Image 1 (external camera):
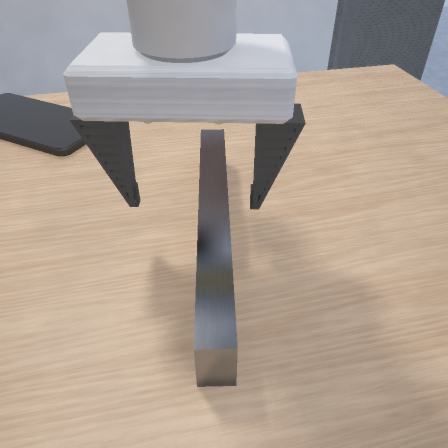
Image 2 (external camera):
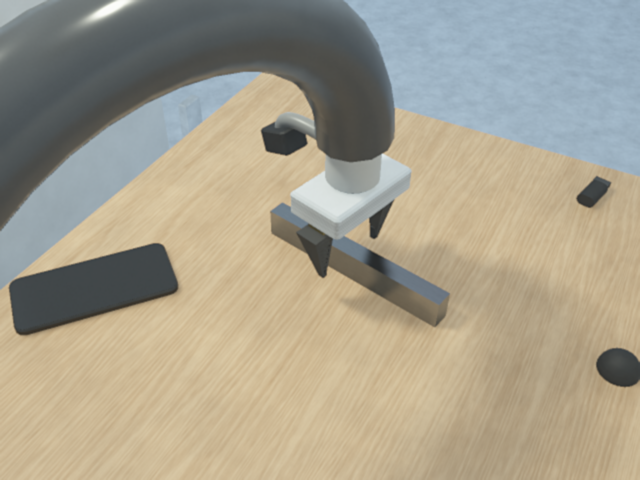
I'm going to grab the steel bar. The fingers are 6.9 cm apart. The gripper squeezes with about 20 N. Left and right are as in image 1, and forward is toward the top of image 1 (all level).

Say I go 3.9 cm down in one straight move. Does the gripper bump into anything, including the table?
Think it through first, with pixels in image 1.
Path of the gripper's tip: (194, 205) to (197, 250)
Height above the table: 3.3 cm to -0.6 cm
After 3.3 cm, a finger hits the table at (146, 240).
Answer: Yes
